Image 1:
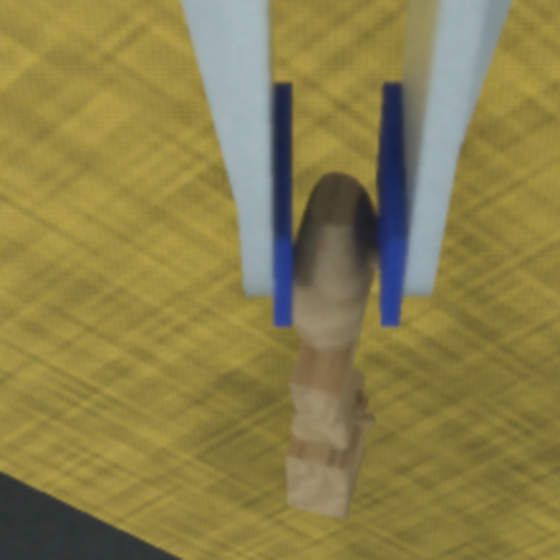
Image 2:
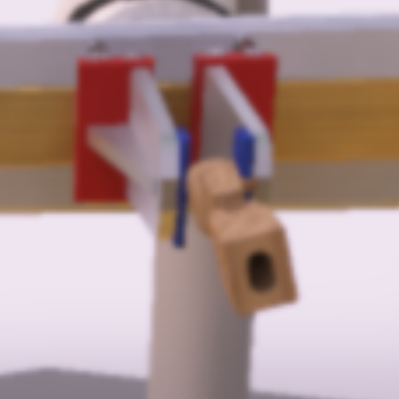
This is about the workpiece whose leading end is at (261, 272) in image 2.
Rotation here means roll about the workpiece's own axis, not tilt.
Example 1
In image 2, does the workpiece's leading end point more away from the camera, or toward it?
Toward
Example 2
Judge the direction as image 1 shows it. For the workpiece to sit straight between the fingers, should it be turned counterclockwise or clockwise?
Counterclockwise
